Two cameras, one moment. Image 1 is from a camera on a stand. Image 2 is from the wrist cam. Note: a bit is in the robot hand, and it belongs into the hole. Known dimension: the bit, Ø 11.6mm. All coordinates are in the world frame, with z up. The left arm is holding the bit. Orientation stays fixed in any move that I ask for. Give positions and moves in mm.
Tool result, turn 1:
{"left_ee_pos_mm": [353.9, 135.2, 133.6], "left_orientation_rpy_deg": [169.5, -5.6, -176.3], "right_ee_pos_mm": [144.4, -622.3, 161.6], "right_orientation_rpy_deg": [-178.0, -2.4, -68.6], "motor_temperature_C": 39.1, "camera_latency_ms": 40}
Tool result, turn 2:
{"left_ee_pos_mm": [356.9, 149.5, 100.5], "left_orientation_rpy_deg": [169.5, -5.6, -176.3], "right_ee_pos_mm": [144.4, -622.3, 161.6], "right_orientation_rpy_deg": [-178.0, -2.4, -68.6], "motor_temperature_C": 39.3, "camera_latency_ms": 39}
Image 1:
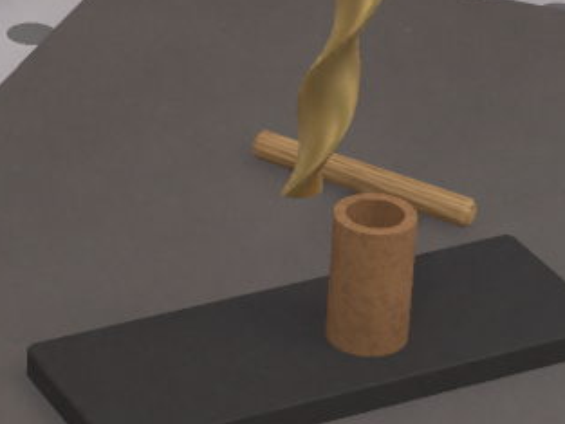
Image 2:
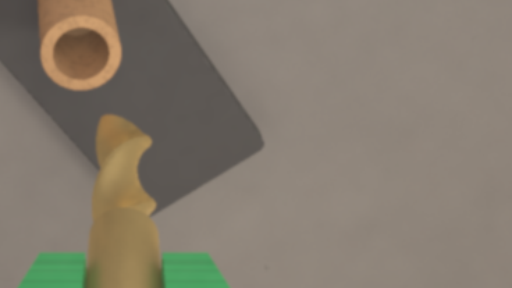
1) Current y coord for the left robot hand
149.5 mm

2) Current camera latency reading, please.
39 ms

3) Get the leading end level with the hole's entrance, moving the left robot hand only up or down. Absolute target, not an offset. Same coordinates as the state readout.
[356.9, 149.5, 92.5]
